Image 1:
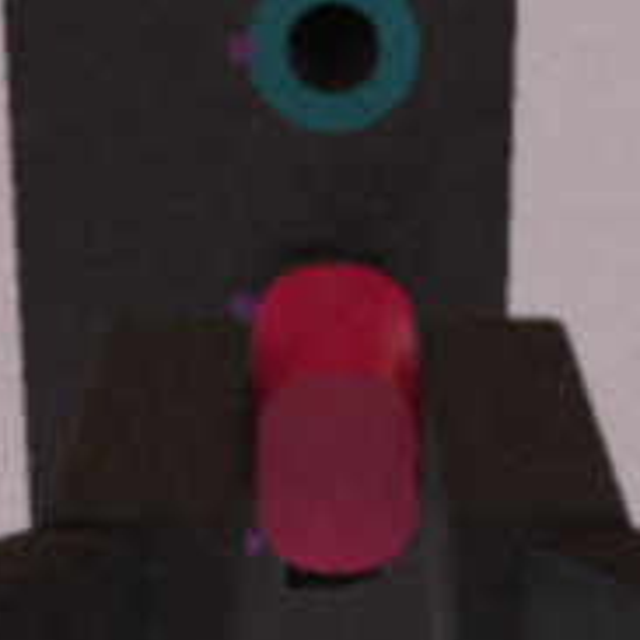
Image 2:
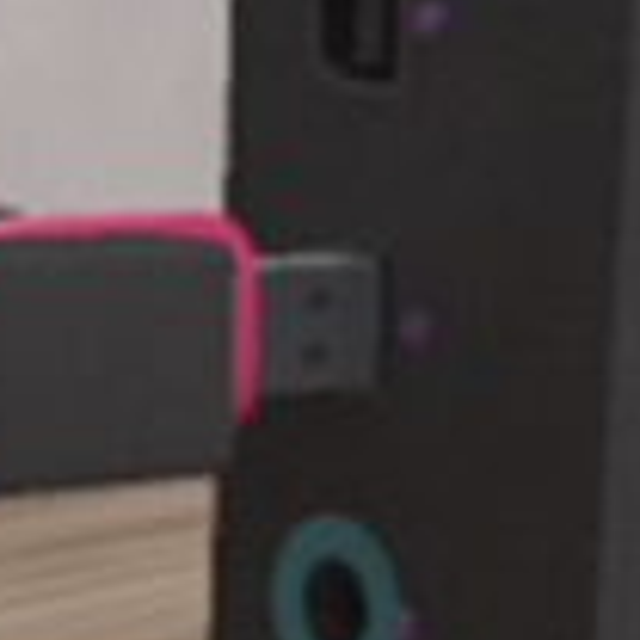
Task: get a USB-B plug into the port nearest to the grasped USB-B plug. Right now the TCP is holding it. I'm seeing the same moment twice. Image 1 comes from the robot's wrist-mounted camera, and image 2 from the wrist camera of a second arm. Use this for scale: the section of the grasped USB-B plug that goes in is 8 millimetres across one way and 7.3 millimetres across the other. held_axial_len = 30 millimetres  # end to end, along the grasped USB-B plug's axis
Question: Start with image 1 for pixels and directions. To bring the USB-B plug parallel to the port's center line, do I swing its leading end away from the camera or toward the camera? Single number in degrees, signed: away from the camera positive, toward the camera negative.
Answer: 0
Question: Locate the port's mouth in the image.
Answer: (333, 304)
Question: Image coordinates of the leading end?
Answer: (333, 305)
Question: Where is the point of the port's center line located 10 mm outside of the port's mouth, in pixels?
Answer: (333, 351)
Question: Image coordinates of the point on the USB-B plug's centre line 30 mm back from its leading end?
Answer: (336, 471)
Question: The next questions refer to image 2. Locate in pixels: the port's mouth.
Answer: (347, 317)
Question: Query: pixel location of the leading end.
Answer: (345, 316)
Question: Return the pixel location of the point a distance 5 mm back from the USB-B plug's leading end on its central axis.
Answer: (287, 320)
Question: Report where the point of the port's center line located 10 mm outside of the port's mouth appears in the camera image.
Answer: (231, 324)
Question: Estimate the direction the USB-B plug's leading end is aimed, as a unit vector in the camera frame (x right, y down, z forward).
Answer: [0.77, -0.11, 0.62]
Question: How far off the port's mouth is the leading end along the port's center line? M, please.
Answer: 0.0002 m
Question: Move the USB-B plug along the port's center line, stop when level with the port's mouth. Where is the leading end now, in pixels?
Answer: (347, 316)
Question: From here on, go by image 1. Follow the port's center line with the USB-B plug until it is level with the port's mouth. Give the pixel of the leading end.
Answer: (333, 304)
